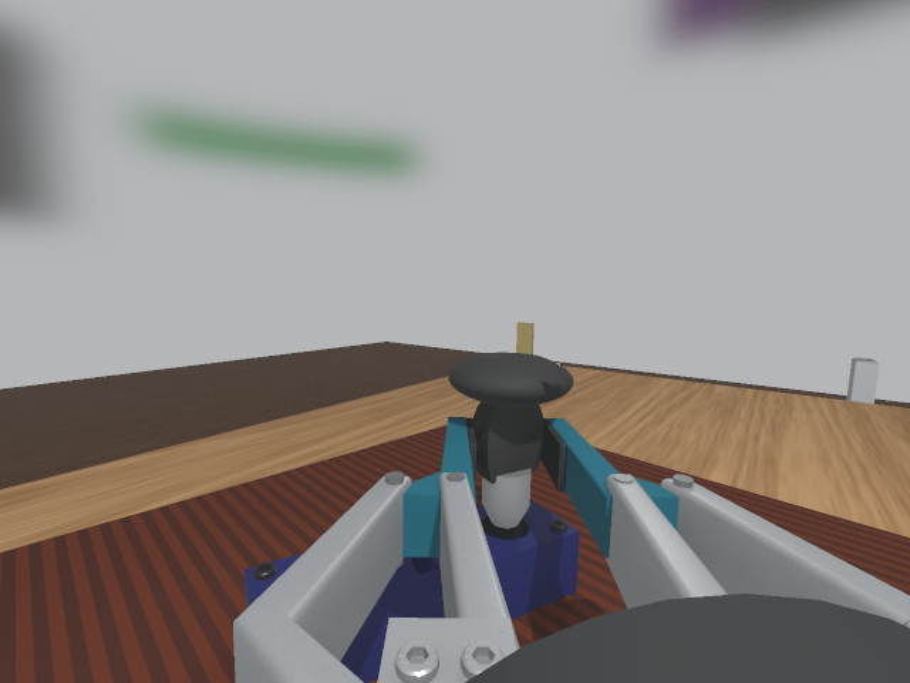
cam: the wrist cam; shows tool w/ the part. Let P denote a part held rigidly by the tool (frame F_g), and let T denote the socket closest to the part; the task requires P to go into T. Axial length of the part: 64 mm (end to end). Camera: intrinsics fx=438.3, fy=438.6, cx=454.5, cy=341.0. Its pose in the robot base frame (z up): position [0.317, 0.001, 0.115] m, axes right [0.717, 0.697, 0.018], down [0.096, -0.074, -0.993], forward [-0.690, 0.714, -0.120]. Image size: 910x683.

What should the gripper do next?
It's lined up and straight, so guide it straight in.
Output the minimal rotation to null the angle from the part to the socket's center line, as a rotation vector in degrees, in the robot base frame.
[0, 0, 0]
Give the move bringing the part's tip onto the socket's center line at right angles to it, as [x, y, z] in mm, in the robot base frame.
[0.1, 0.1, 0.0]
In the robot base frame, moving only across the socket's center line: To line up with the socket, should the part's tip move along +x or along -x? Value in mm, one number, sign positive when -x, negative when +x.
-0.1
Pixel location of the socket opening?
(505, 526)
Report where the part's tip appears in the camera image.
(504, 520)
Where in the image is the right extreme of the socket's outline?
(529, 528)
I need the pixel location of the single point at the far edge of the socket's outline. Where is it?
(505, 514)
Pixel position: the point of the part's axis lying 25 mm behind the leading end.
(507, 458)
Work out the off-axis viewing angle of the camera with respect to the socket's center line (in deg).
61
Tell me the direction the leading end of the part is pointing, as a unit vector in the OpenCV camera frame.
[-0.02, 0.99, 0.11]
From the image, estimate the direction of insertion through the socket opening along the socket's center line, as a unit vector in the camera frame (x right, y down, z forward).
[-0.02, 0.99, 0.12]
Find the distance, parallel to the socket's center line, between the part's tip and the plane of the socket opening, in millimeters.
2.1 mm
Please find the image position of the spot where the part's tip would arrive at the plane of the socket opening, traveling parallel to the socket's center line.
(504, 526)
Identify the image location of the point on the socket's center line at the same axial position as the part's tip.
(505, 520)
